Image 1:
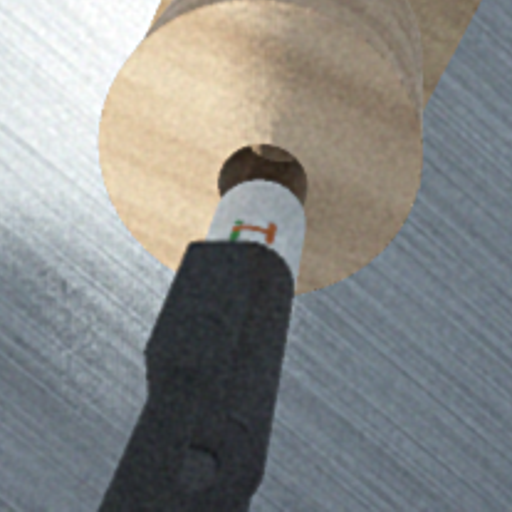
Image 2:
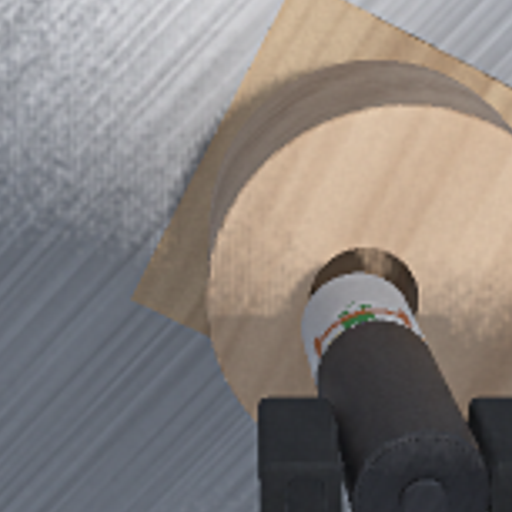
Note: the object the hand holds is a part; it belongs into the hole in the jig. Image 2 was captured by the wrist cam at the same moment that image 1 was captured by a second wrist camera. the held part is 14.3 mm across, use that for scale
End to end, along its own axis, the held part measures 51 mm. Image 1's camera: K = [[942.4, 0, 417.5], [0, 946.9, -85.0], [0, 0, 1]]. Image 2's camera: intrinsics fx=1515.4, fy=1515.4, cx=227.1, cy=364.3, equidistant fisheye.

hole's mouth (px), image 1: x=262, y=185
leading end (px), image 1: x=260, y=222
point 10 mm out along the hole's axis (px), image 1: x=252, y=218
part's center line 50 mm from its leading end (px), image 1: x=196, y=464
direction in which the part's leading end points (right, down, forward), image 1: [-0.03, -0.18, 0.98]
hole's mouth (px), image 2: x=364, y=300
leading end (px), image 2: x=356, y=325
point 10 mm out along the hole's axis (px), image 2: x=370, y=323
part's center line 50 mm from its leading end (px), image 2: x=423, y=498
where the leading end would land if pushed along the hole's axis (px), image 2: x=351, y=306
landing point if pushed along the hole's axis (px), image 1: x=268, y=194
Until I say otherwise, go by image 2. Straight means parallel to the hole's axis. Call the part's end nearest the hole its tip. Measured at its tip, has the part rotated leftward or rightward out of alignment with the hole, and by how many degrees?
Leftward, 2.5°
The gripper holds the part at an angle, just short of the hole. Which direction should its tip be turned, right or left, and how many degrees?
Right, 2.5 degrees
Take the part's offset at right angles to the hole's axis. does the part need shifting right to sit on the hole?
yes
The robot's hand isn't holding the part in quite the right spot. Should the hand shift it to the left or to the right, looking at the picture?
It should shift it to the right.
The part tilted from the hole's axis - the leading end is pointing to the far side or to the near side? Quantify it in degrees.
near side, 2.7 degrees
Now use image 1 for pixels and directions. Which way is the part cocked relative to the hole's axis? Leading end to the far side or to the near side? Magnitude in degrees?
far side, 3.5 degrees
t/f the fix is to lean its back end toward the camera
false
